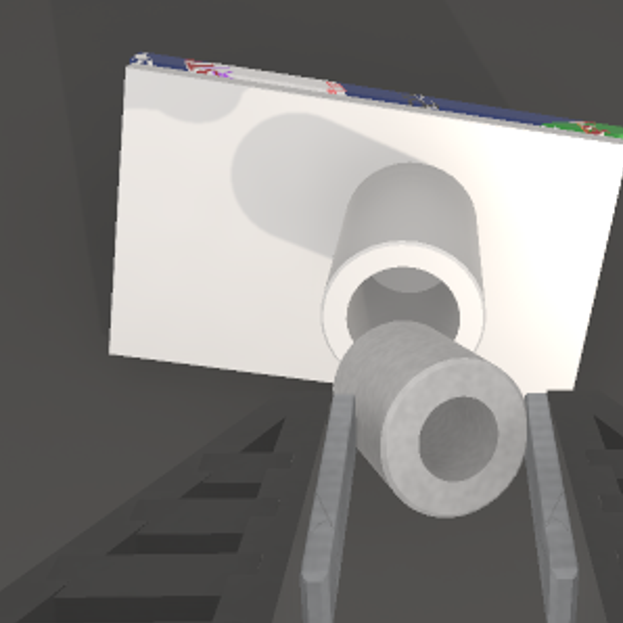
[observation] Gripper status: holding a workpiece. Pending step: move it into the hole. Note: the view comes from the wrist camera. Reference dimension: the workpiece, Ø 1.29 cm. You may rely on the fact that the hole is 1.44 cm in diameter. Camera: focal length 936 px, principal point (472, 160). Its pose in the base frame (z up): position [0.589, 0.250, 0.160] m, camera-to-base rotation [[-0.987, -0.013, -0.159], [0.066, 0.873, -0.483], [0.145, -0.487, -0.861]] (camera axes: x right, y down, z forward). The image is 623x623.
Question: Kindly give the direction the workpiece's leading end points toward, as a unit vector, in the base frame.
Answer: [0.23, -0.50, -0.83]

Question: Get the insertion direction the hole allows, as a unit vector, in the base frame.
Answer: [-0.12, -0.73, -0.68]

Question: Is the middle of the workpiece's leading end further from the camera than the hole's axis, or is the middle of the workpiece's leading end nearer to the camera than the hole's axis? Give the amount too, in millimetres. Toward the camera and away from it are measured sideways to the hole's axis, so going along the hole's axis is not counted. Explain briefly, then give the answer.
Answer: Leading end at (398, 387), hole at (403, 318)
Gap along the axis ≈ 28.5 mm
Pushed straight in, it lands at (408, 264)
Its miss has a component of 54.1 px nearer to the camera
Scale that way ≈ 7.25 px/mm
Offset = 54.1 / 7.25 = 7.5 mm
So: nearer, 7.5 mm

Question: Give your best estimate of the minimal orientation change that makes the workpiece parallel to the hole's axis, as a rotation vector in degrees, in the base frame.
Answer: [-16, 15, -13]

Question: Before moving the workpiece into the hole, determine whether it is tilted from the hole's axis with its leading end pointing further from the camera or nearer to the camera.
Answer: further

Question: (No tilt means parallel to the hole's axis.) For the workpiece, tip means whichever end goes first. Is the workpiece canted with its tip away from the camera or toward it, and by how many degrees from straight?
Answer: Tip away from the camera, 17°

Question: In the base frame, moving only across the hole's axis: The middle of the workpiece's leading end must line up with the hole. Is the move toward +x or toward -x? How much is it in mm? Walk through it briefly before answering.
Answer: Move to the right ≈ -0.1 mm, along [-0.99, 0.11, 0.05]
Move further from the camera ≈ 7.5 mm, along [0.03, 0.68, -0.74]
x: -0.1 × -0.99 + 7.5 × 0.03 = 0.3 mm
So: +x, 0.3 mm

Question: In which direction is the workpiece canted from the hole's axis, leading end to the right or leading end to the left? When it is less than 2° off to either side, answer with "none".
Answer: left

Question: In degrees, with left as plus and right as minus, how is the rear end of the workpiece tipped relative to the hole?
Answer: -19°

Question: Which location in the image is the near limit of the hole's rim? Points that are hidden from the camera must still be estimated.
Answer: (407, 266)

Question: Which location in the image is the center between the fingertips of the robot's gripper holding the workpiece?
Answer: (440, 418)

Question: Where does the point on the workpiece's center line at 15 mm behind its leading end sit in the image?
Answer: (456, 436)

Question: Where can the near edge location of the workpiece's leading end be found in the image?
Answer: (397, 321)

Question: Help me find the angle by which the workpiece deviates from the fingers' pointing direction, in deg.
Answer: 27°

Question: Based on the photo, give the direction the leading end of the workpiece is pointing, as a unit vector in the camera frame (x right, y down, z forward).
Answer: [-0.38, -0.04, 0.92]

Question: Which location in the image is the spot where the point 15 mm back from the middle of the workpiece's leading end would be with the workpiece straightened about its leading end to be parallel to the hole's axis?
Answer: (390, 488)
